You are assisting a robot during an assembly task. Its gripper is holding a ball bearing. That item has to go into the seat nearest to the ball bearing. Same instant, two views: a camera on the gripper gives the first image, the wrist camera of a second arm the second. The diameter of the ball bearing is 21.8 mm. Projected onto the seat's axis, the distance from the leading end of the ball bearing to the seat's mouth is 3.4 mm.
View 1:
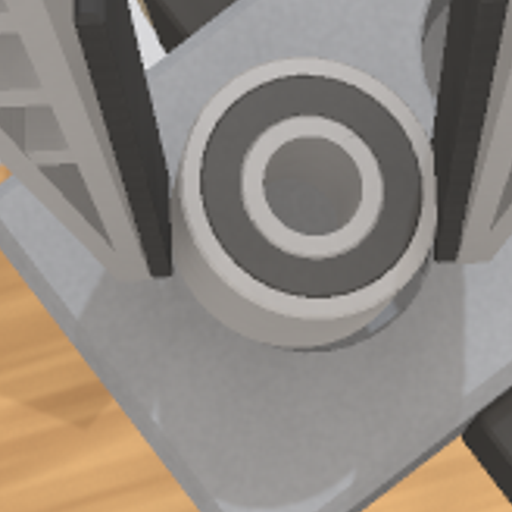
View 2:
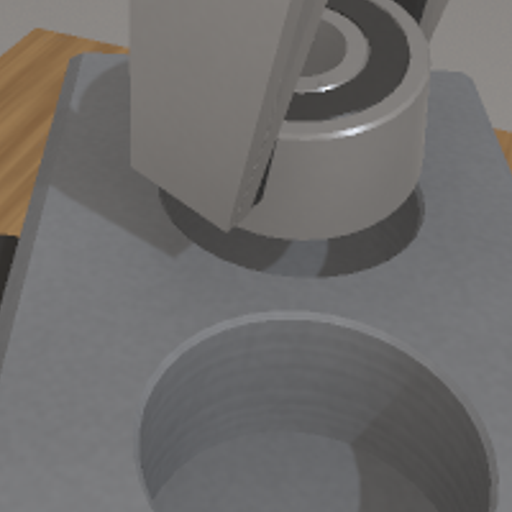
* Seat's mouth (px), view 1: (311, 225)
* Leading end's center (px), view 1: (292, 225)
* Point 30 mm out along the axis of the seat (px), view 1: (308, 121)
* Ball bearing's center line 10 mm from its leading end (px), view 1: (311, 187)
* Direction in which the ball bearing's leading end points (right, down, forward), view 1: [-0.17, 0.07, 0.98]
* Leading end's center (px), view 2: (295, 141)
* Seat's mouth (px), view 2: (290, 187)
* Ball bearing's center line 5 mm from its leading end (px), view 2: (296, 96)
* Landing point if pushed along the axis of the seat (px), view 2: (293, 175)
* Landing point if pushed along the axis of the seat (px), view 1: (292, 234)
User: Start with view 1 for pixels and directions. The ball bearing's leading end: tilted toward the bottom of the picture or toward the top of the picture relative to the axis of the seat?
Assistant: Down
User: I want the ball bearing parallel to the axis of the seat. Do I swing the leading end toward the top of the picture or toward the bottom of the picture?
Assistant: Up
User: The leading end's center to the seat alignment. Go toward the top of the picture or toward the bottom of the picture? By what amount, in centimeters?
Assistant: Up, 0.08 cm
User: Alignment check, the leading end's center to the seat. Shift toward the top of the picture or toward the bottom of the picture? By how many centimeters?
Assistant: Up, 0.08 cm
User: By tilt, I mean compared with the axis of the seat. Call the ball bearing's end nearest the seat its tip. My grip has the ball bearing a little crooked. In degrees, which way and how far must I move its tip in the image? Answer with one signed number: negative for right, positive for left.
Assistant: -10°
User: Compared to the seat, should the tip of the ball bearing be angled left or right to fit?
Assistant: Right.
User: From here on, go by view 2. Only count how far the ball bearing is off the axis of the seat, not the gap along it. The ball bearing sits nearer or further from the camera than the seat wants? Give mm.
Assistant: Further, 1.9 mm.
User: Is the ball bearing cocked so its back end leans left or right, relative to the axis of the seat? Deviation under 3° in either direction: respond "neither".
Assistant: neither
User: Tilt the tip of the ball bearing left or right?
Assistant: Left
